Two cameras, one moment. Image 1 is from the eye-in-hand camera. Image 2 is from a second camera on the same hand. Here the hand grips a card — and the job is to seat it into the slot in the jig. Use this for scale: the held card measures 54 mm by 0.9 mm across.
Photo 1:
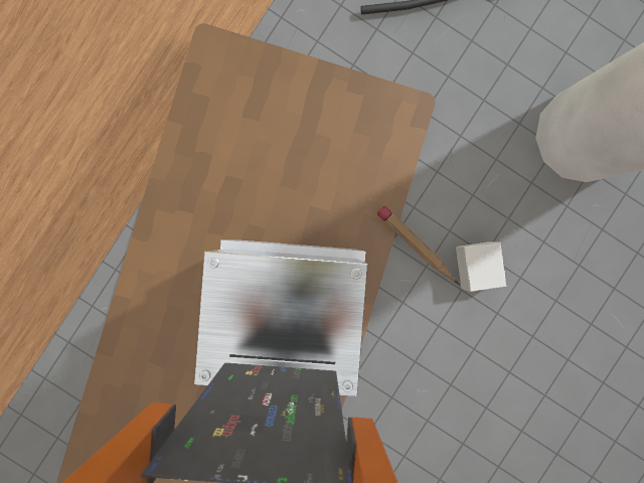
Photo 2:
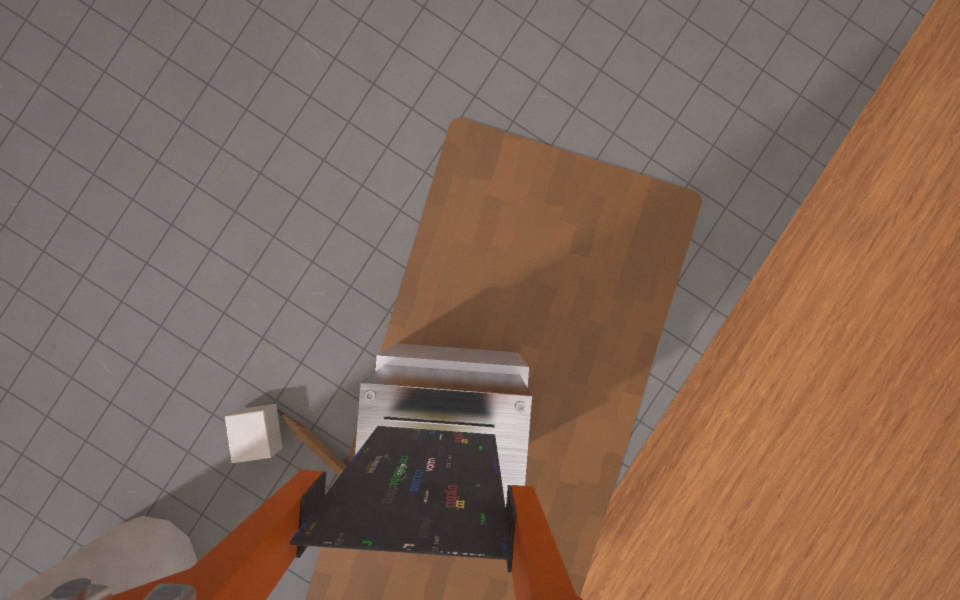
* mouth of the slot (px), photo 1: [282, 359]
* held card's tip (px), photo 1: [280, 367]
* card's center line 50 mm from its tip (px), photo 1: [266, 416]
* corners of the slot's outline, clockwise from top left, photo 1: [232, 354], [333, 362], [333, 364], [232, 357]
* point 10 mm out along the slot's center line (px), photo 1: [280, 366]
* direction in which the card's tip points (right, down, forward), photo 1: [-0.01, -0.01, 1.00]
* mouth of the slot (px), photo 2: [438, 422]
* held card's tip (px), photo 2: [436, 430]
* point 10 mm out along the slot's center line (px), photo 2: [436, 429]
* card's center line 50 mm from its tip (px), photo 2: [421, 481]
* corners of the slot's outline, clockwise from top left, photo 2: [385, 417], [492, 425], [491, 427], [385, 419]
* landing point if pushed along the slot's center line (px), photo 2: [438, 422]
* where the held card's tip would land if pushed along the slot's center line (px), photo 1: [282, 359]
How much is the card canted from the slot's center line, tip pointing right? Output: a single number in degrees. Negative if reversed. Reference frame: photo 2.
0
